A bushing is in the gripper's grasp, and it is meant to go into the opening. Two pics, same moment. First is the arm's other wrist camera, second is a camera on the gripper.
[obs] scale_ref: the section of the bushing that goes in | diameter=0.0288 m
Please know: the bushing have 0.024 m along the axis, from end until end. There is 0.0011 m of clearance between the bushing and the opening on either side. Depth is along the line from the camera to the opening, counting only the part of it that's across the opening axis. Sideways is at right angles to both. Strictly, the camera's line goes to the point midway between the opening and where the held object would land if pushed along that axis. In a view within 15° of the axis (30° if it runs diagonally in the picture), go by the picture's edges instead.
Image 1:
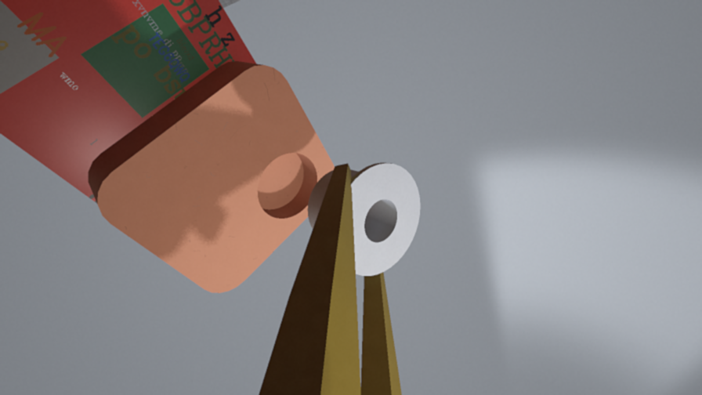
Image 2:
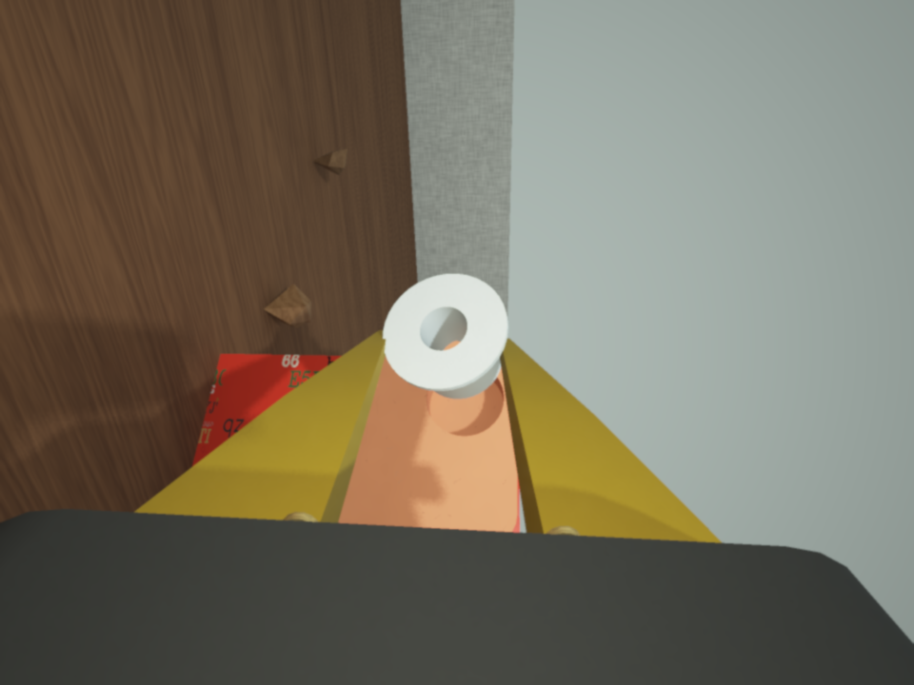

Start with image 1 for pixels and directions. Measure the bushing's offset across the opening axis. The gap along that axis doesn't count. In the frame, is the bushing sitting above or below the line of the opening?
Above

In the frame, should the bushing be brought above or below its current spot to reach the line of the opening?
Below
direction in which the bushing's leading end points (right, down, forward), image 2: [0.23, 0.42, 0.88]

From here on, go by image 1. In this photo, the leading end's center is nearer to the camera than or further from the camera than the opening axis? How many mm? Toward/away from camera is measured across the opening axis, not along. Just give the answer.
1.7 mm further
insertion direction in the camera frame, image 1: [-0.65, -0.34, 0.67]
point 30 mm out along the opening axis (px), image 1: (330, 211)

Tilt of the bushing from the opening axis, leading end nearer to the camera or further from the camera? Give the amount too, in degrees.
8° further
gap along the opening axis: 30.9 mm
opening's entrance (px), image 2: (465, 397)
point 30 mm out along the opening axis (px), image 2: (459, 371)
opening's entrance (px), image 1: (289, 186)
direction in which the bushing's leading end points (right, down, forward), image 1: [-0.61, -0.21, 0.76]

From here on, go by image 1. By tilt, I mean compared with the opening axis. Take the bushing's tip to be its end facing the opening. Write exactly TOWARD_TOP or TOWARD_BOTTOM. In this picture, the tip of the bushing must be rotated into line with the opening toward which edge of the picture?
TOWARD_TOP

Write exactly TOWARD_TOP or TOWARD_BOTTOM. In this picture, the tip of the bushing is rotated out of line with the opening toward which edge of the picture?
TOWARD_BOTTOM
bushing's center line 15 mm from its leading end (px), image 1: (364, 214)
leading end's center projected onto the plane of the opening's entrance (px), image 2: (466, 387)
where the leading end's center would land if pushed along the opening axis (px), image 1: (296, 180)
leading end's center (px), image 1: (339, 205)
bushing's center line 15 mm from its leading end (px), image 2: (450, 340)
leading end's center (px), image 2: (461, 359)
